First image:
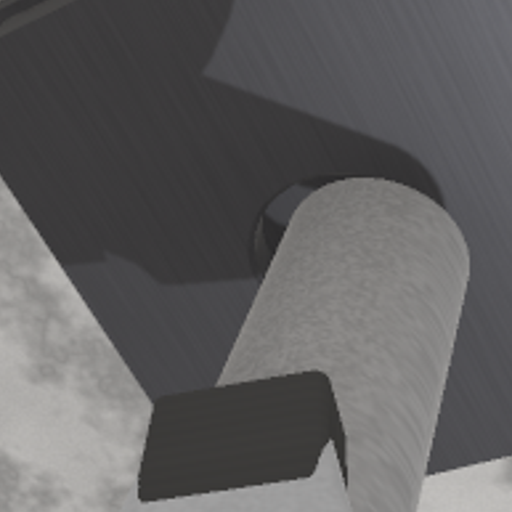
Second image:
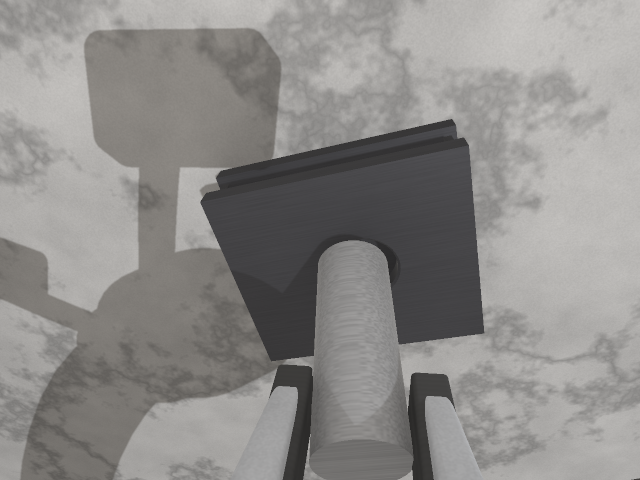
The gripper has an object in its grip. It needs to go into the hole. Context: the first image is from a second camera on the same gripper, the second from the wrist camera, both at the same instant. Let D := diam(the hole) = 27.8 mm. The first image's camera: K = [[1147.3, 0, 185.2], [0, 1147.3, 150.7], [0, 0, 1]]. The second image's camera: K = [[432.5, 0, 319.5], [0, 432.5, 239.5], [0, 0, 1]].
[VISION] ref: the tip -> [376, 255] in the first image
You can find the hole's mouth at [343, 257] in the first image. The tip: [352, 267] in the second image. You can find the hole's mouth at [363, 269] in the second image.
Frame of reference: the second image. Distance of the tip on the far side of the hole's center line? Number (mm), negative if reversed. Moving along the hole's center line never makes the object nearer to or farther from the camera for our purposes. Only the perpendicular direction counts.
-7
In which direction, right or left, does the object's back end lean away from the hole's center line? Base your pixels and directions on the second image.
Right
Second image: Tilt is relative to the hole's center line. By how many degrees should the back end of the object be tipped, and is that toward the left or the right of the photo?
2°, toward the left.
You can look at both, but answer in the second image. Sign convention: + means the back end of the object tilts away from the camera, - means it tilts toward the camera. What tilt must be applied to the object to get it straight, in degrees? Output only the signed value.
-7
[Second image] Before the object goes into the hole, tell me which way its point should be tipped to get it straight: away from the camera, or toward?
Away
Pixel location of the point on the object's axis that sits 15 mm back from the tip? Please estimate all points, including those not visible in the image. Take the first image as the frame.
[353, 321]
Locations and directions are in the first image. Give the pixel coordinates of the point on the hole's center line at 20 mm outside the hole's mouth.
[329, 337]
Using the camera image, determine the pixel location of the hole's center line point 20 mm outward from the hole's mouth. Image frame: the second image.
[364, 302]
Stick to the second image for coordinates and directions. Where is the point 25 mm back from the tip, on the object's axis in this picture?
[354, 318]
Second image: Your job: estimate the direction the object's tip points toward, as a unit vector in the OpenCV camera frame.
[0.03, -0.64, 0.77]
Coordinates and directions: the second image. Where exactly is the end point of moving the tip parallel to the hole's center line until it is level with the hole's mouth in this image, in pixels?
[352, 256]
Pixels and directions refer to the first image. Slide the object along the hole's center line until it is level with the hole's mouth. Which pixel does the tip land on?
[379, 228]
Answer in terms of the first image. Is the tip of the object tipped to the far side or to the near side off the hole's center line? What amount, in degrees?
5 deg to the near side
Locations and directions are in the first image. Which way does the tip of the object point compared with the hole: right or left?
Right
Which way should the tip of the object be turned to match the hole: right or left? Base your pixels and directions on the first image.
Left
